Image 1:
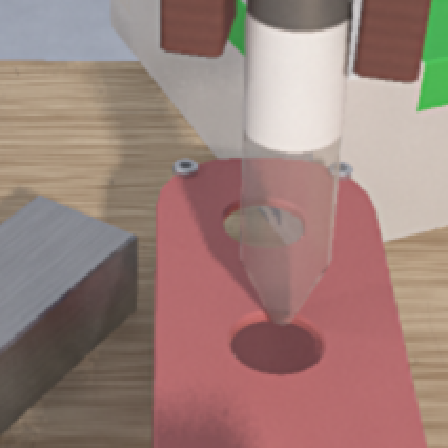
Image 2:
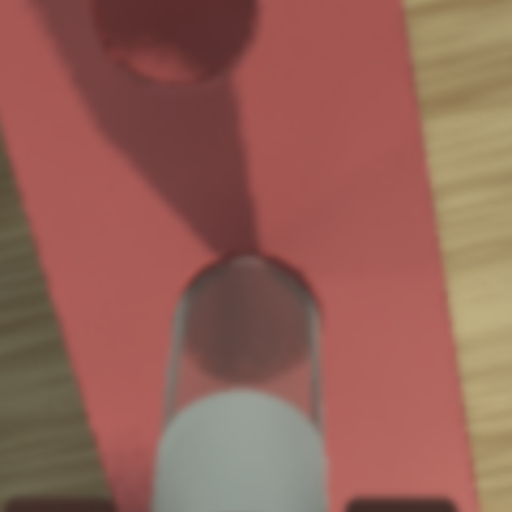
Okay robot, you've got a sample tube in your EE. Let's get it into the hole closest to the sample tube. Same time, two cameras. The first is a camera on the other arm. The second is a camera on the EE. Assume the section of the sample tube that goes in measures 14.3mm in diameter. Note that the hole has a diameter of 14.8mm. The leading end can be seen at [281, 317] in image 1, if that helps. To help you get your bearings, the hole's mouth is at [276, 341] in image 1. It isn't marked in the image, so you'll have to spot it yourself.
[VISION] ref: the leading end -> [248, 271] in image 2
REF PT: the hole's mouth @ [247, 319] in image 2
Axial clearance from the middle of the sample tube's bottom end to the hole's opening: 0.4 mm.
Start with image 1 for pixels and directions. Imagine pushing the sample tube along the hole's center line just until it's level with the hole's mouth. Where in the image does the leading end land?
[281, 319]
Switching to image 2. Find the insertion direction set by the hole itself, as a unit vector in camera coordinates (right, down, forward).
[0.00, -0.59, 0.81]
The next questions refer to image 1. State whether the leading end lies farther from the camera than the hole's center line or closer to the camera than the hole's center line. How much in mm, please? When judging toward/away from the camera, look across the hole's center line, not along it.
Farther, 5.5 mm
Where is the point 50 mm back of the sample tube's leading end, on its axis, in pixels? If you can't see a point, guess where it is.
[297, 39]
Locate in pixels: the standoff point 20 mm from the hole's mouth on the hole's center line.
[286, 240]
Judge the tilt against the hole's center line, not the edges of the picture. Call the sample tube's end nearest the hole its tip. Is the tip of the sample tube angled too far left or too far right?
Too far right
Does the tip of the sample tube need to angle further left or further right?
Further left
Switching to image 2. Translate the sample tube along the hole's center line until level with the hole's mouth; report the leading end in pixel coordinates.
[248, 269]
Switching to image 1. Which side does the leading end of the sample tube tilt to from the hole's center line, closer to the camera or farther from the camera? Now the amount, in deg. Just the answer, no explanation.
Farther, 1 degree
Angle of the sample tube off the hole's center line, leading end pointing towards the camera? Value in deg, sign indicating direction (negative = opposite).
-1
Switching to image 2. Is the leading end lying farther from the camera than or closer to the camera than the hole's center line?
Closer
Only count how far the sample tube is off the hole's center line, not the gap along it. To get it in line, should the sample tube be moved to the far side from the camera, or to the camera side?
To the far side from the camera, 5.6 mm.
